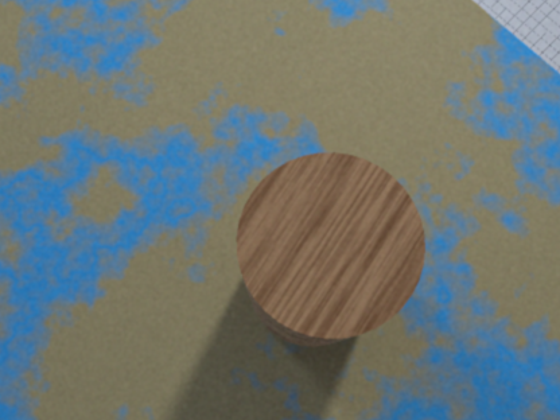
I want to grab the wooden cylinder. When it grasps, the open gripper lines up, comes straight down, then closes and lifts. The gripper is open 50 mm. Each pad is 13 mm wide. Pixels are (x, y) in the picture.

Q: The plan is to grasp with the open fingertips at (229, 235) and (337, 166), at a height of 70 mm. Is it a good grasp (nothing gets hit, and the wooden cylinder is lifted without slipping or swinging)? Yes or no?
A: No
